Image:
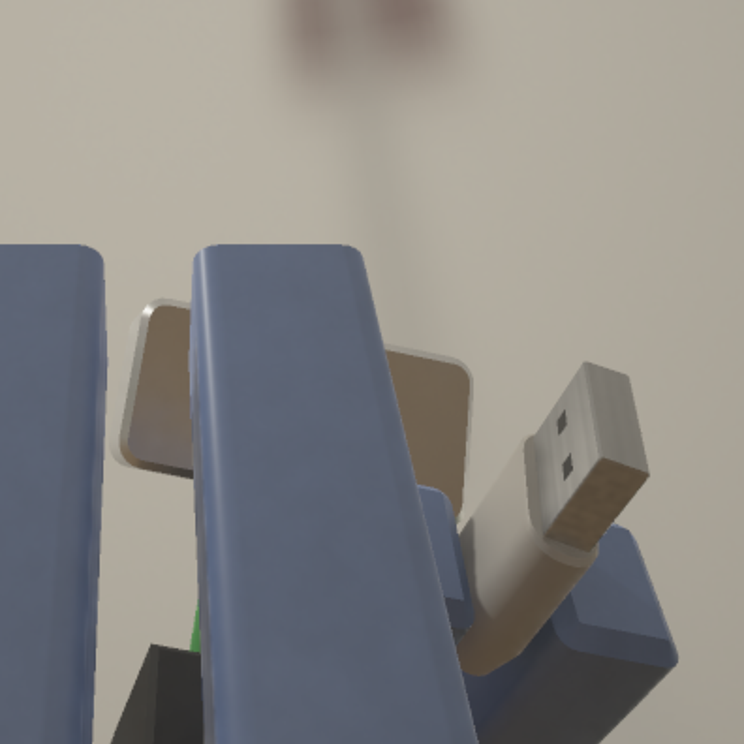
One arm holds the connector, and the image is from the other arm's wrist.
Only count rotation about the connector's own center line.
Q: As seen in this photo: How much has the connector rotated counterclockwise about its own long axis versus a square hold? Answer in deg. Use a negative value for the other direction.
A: -11
